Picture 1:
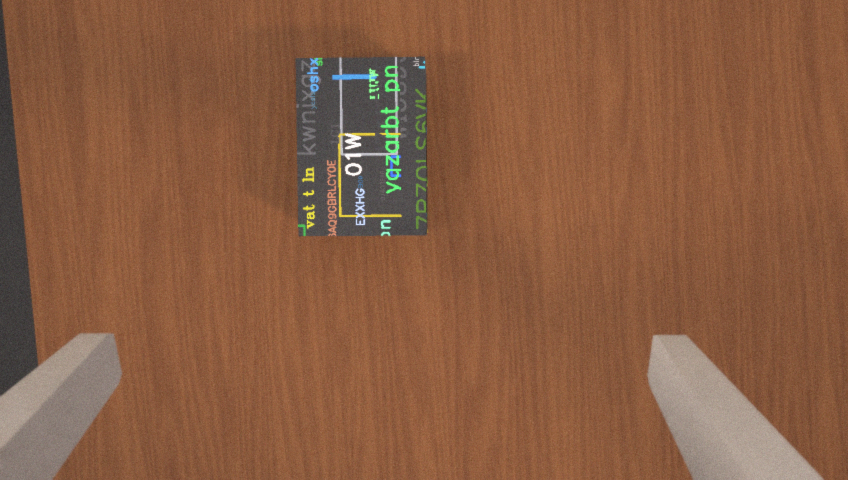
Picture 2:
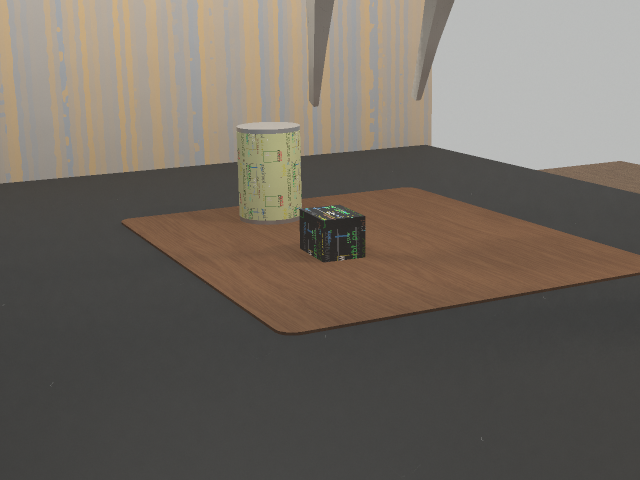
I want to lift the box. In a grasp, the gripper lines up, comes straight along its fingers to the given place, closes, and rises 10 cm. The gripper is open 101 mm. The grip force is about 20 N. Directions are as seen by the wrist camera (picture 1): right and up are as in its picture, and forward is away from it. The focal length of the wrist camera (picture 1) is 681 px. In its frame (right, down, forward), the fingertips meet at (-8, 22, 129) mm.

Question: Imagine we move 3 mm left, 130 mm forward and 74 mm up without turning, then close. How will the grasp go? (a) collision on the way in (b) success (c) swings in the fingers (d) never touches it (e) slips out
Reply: b

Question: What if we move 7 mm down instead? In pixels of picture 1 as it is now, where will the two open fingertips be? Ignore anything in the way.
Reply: (115, 389) and (648, 392)

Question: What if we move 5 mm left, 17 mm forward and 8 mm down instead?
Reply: (128, 376) and (598, 378)

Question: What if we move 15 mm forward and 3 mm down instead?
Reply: (149, 354) and (626, 356)

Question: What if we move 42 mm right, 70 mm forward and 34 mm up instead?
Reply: (368, 196) and (715, 196)

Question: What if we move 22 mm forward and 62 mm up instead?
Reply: (161, 60) and (617, 59)
